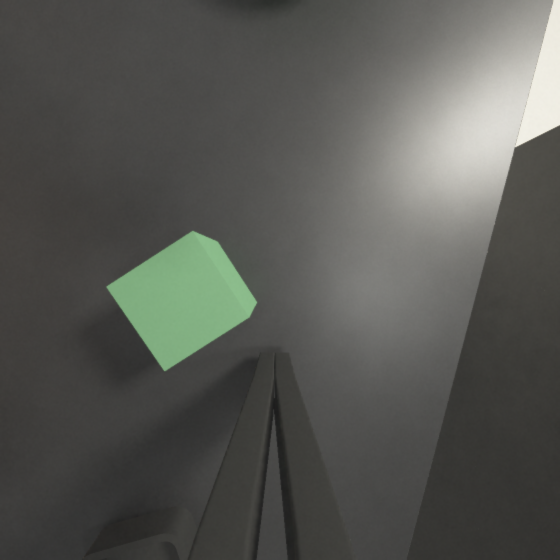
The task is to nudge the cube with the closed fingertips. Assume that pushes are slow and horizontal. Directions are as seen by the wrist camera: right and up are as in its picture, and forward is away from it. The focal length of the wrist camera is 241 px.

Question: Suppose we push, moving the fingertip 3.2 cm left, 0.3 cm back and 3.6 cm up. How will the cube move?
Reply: It slides along with almost no turn.
